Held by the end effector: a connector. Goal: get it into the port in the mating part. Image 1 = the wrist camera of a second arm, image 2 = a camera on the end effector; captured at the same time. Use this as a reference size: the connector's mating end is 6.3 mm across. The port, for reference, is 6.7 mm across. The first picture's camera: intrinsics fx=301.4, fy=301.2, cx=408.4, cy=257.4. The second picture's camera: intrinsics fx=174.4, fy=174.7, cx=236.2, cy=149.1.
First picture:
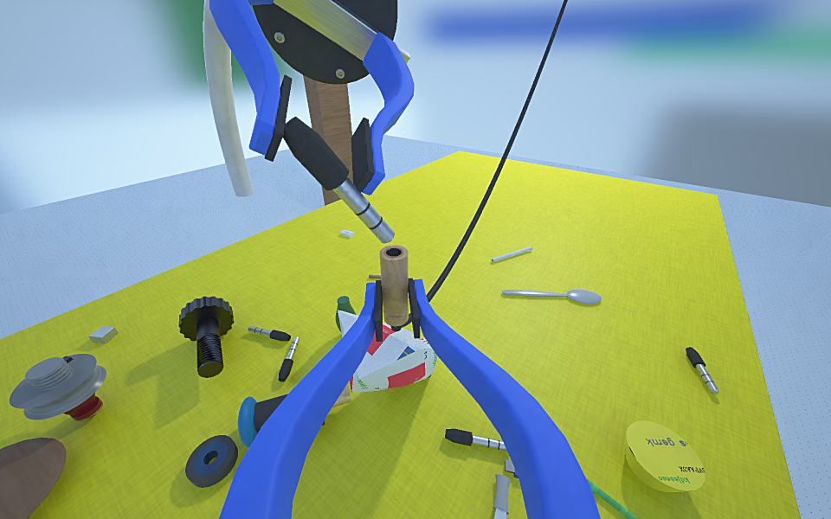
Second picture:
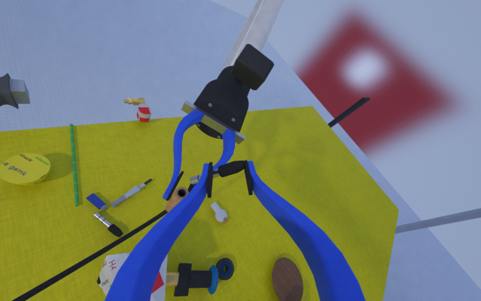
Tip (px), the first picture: (389, 238)
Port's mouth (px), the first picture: (393, 252)
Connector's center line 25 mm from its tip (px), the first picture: (347, 191)
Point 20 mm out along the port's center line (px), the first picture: (392, 208)
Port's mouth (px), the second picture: (181, 193)
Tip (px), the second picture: (191, 181)
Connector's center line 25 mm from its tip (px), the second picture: (215, 173)
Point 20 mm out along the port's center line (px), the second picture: (188, 183)
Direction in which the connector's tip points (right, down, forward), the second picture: [-0.89, 0.31, 0.33]
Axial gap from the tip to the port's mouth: 0.0114 m
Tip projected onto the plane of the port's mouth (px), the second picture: (187, 186)
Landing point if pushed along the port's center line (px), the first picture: (390, 263)
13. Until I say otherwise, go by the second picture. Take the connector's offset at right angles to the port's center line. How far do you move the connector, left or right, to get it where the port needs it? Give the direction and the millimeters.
3.5 mm left
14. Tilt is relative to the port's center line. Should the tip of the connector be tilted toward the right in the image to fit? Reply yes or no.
yes
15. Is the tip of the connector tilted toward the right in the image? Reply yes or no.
no
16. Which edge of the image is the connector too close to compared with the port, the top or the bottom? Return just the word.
top
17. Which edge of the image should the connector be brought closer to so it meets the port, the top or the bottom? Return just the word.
bottom
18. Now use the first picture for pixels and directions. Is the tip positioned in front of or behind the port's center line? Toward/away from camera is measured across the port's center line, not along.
In front
